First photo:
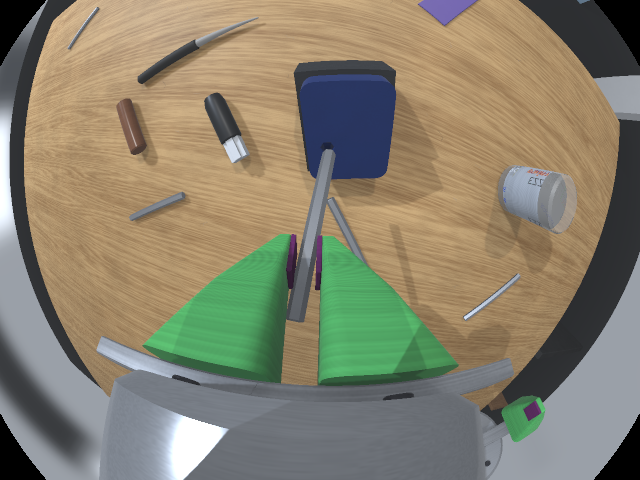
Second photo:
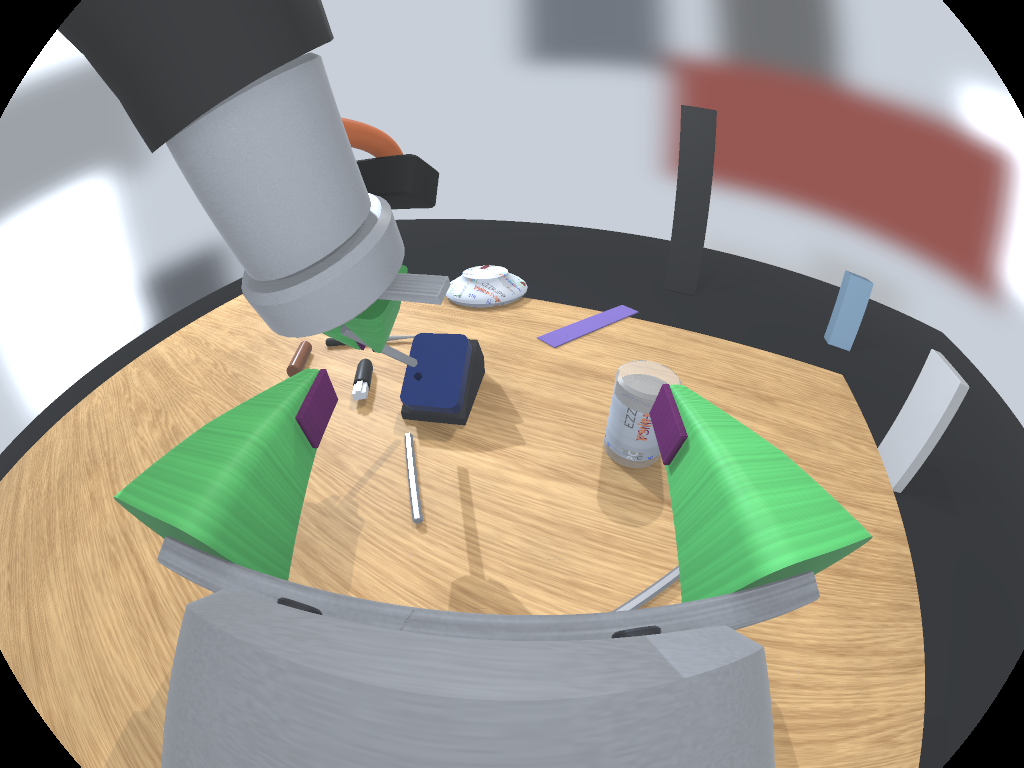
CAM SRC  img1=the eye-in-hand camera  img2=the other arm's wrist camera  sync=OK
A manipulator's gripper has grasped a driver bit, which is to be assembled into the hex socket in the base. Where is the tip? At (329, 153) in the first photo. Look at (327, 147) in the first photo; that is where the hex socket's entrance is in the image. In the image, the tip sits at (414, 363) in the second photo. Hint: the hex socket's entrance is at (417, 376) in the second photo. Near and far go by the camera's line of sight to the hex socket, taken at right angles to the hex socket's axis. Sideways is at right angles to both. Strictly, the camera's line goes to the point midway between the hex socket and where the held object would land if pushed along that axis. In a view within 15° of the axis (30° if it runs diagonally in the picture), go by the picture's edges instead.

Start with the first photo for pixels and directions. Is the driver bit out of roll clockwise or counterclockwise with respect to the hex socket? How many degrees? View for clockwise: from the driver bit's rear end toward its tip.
7 deg clockwise
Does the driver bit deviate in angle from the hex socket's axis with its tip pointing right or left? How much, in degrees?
10 deg right
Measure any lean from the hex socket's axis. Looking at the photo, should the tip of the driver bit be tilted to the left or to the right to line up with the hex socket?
To the left.
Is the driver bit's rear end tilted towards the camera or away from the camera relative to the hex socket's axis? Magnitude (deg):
10 deg away
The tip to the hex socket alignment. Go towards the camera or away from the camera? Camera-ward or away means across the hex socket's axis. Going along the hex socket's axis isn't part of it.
away
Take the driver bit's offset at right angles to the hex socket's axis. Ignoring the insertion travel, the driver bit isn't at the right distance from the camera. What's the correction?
Move it farther from the camera.
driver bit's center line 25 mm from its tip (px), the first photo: (320, 195)
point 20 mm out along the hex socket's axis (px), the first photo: (328, 170)
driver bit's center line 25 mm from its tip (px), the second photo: (393, 353)
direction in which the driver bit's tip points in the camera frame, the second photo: [0.29, 0.20, 0.94]
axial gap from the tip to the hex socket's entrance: 13.0 mm
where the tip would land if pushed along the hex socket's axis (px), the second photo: (420, 370)
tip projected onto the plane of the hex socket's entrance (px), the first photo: (328, 139)
